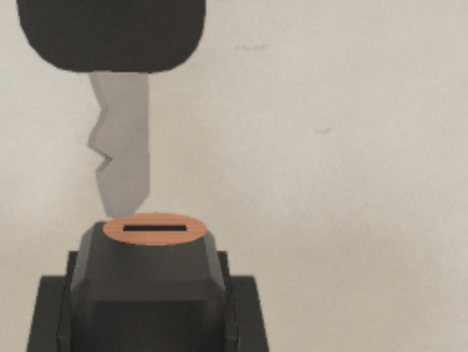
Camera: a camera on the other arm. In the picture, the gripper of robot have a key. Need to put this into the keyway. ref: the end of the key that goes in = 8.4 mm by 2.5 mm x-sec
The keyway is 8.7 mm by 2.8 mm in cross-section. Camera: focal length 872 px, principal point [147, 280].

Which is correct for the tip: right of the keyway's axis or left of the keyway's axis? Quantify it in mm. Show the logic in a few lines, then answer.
Tip at [118, 217], keyway at [154, 228]
Gap along the axis ≈ 2.0 mm
Pushed straight in, it lands at [118, 230]
Its miss has a component of 36.1 px left
Scale that way ≈ 7.29 px/mm
Offset = 36.1 / 7.29 = 5.0 mm
So: Left, 5.0 mm

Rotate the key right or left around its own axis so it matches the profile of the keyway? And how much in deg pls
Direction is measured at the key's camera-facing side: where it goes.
Left, 28°

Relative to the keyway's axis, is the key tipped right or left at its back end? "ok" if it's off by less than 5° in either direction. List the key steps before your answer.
Tip at [118, 217]
20 mm back along its center line: [115, 66]
If it were straight, that would be at [116, 67]
The difference has a component of 1.6 px left
At about 7.7 px/mm, that's 1.6 / 7.7 = 0.2 mm
Its back end leans asin(0.2 / 20) = 1° that way, so its tip points right
So: ok

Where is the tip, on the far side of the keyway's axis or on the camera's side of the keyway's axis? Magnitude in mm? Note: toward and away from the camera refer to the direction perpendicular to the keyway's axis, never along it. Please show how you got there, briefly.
Tip at [118, 217], keyway at [154, 228]
Gap along the axis ≈ 2.0 mm
Pushed straight in, it lands at [118, 230]
Its miss has a component of 2.5 px towards the camera
Scale that way ≈ 2.29 px/mm
Offset = 2.5 / 2.29 = 1.1 mm
So: Camera's side, 1.1 mm

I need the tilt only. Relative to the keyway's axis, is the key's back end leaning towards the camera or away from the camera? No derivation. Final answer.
Away

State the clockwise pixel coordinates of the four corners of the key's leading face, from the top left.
[106, 217], [122, 216], [131, 217], [114, 218]

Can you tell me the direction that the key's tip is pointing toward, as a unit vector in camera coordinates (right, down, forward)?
[0.01, 0.99, 0.15]

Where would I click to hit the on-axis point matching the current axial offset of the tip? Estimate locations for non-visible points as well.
[155, 214]
